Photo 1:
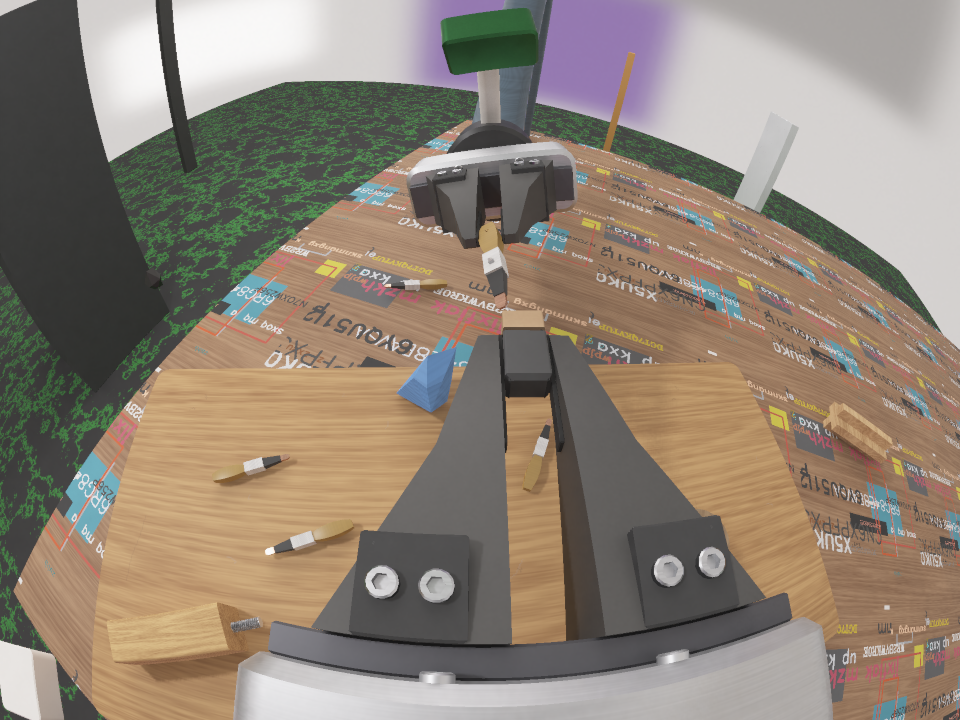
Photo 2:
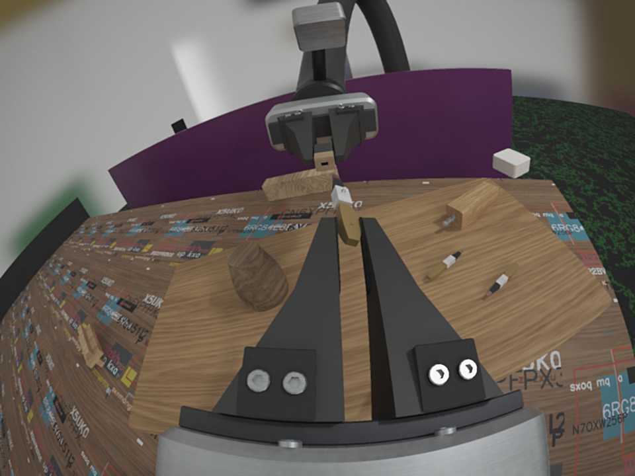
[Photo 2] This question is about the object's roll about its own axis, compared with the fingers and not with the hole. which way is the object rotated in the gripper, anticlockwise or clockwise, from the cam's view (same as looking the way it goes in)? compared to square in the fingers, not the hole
clockwise

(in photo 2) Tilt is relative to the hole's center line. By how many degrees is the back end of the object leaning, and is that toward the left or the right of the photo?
4°, toward the right.

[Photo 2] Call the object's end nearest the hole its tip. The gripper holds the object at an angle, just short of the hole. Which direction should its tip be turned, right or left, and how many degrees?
Right, 4 degrees

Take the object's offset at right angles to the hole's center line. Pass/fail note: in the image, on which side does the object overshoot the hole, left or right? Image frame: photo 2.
Right

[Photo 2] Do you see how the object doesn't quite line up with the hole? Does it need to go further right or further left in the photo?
It needs to go further left.

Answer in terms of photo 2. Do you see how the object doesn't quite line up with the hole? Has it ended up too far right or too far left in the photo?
It's ended up too far right.

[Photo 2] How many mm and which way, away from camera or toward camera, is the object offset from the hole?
2.9 mm away from the camera.

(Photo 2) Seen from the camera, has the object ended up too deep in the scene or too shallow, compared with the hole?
Too deep

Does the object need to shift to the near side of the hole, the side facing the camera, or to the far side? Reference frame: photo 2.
near

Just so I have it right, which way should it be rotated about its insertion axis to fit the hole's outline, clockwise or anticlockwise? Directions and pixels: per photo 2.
Anticlockwise
